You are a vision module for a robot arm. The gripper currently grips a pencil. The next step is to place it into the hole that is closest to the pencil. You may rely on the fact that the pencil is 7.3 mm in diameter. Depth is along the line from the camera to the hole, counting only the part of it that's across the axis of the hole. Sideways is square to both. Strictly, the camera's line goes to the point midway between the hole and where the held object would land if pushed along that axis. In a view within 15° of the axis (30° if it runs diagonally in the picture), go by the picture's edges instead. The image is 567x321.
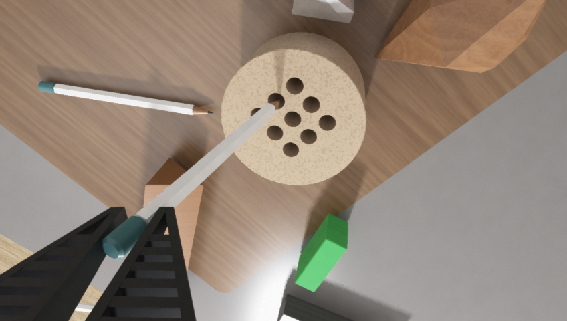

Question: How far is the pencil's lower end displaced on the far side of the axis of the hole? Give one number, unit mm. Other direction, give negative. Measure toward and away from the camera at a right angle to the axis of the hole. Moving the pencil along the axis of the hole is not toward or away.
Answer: -1.1
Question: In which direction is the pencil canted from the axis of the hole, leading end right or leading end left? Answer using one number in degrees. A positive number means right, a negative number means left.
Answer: +10.6
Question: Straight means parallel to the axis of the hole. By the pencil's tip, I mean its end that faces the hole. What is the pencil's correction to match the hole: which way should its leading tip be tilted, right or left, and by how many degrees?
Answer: Left, 10.6 degrees
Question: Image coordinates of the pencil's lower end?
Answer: [279, 101]
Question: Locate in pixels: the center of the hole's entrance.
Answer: [276, 101]
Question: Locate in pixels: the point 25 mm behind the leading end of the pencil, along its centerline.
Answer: [260, 118]
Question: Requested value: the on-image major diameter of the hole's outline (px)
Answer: 18 px
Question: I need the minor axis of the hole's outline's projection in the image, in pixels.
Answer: 16 px
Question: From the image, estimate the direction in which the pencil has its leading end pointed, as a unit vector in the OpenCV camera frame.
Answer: [0.36, -0.44, 0.82]
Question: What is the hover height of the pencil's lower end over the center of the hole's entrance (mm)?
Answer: 0.2 mm
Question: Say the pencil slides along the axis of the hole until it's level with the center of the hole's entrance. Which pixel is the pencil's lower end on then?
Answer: [279, 100]
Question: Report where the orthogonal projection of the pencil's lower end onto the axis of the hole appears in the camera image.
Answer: [276, 101]
